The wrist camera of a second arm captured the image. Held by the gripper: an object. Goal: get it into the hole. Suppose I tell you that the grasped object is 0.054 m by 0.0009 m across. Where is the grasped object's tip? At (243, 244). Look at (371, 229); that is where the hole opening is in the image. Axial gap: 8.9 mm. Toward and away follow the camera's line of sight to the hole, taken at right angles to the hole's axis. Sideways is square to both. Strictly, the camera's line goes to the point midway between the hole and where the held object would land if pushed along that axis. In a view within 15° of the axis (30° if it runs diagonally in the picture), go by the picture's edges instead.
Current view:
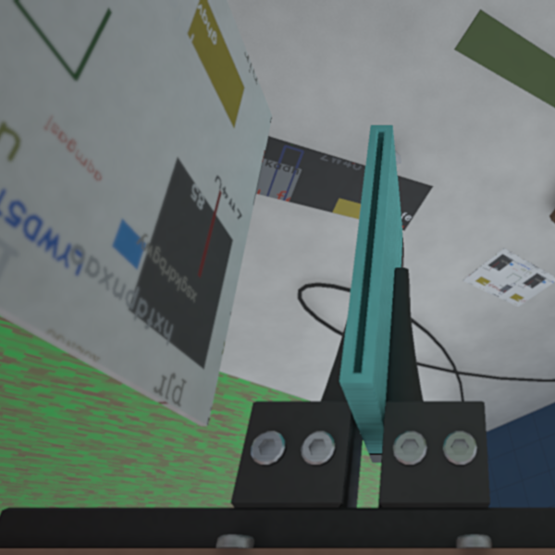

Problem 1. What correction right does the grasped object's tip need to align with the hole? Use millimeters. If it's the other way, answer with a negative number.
20
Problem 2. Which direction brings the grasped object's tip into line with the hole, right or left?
Right
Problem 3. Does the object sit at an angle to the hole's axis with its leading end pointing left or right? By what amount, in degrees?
3 degrees right
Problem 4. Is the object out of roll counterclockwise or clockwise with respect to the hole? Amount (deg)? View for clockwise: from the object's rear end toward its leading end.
1 degree counterclockwise
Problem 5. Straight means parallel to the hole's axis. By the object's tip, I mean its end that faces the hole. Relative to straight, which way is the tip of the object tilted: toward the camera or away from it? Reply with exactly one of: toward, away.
away
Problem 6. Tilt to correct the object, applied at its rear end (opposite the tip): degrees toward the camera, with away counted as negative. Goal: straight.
-5°
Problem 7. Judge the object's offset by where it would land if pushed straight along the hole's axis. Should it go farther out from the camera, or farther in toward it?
Farther out from the camera, 3 mm.
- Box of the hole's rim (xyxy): [353, 133, 384, 365]
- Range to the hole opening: 9.0 cm
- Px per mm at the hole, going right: 5.6
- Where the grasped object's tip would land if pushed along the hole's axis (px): (260, 278)
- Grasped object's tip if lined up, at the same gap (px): (365, 194)
